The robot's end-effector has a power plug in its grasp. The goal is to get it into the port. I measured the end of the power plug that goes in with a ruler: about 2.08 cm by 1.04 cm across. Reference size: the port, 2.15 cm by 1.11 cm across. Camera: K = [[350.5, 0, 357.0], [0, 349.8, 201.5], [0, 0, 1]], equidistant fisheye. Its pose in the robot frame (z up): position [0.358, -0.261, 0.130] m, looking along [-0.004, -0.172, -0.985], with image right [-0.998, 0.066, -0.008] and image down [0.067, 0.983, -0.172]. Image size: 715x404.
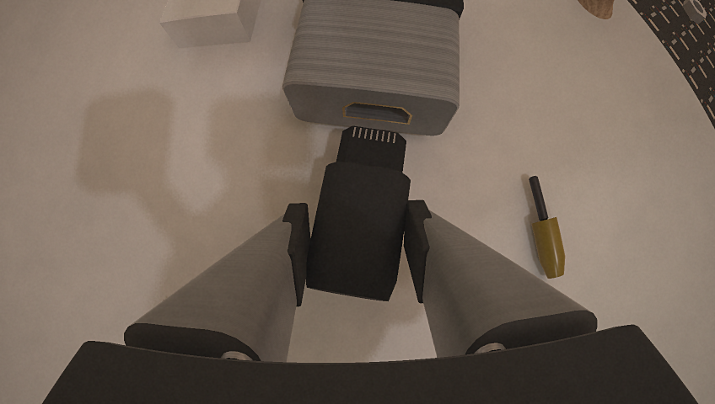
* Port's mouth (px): (377, 112)
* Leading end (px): (374, 136)
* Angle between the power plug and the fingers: 50°
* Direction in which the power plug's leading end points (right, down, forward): [0.17, -0.94, 0.30]

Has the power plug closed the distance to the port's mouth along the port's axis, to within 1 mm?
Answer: No
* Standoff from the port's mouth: 8.5 mm
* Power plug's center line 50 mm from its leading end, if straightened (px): (355, 293)

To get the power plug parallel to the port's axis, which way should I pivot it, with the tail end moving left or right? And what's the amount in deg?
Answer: Right, 3°

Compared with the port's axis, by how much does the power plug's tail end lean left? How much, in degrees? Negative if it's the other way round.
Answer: 3

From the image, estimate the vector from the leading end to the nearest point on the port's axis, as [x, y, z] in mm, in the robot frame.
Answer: [0.0, 0.0, 0.2]

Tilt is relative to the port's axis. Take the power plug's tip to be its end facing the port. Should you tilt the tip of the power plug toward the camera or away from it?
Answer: toward

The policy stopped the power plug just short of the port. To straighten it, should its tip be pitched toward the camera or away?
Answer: Its tip should be pitched toward the camera.

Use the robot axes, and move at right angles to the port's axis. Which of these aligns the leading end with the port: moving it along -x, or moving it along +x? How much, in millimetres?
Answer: 0.0 mm

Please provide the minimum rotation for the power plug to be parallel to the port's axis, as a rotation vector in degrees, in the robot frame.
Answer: [-7, 1, 3]
